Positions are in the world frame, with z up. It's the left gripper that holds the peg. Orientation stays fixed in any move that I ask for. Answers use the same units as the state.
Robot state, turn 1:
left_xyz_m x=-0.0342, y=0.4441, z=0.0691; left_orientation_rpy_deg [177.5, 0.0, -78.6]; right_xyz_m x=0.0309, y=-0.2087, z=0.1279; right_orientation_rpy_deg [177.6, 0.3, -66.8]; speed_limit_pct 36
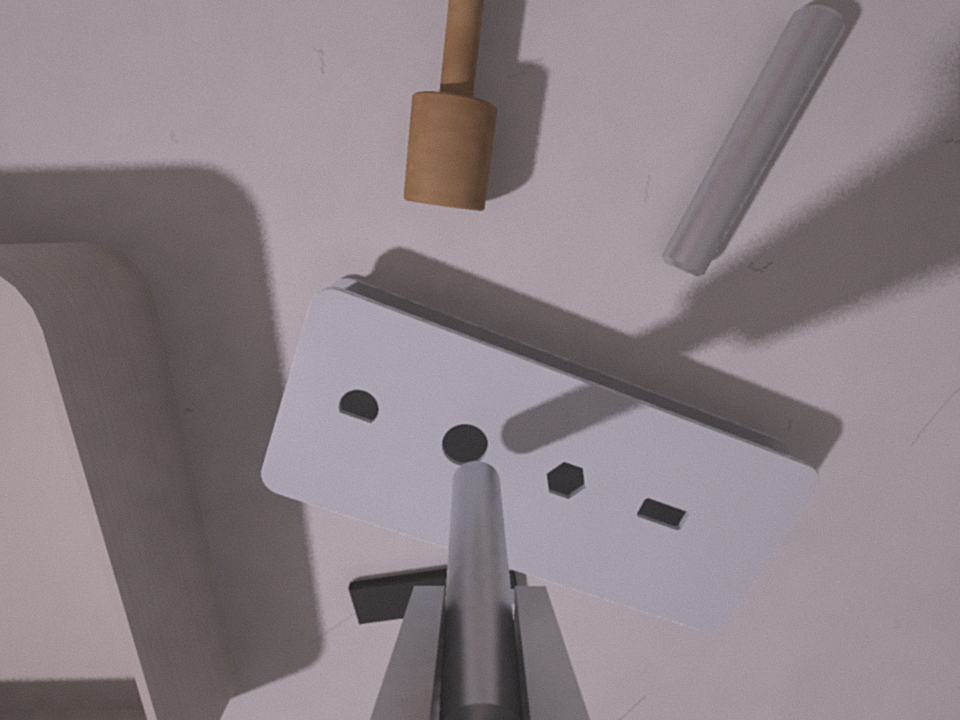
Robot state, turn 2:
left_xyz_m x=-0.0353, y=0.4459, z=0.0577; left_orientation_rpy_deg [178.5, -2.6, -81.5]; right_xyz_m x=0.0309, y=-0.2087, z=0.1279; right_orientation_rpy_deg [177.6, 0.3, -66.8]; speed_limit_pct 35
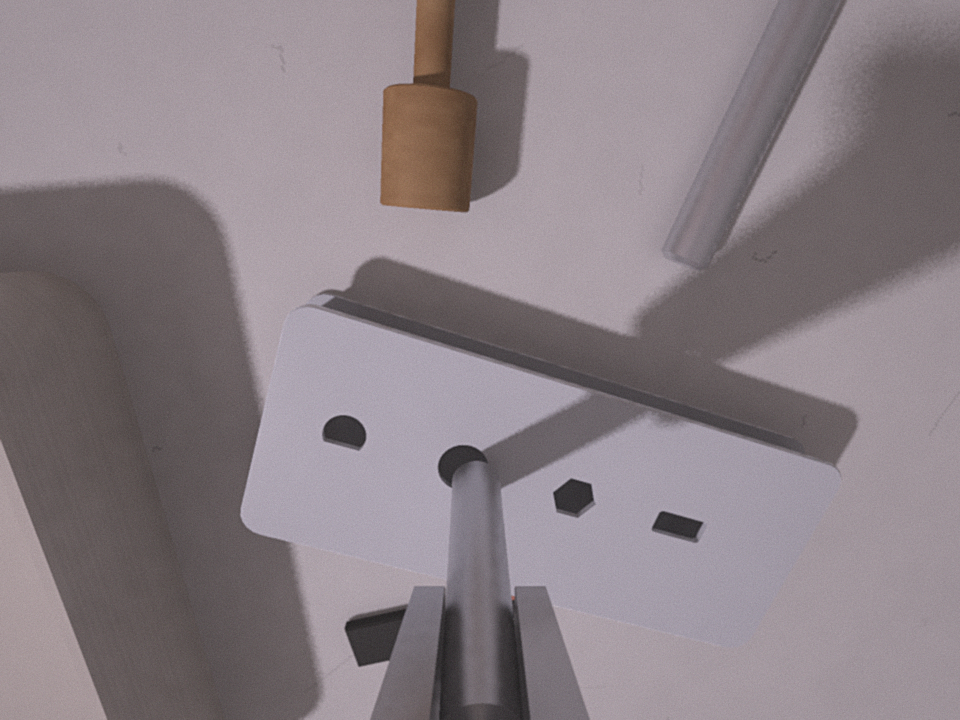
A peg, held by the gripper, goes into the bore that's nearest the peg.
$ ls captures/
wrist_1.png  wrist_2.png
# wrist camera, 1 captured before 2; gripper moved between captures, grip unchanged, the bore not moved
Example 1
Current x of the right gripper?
0.0309
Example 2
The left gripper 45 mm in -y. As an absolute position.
x=-0.0353, y=0.4009, z=0.0577
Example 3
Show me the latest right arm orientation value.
[177.6, 0.3, -66.8]
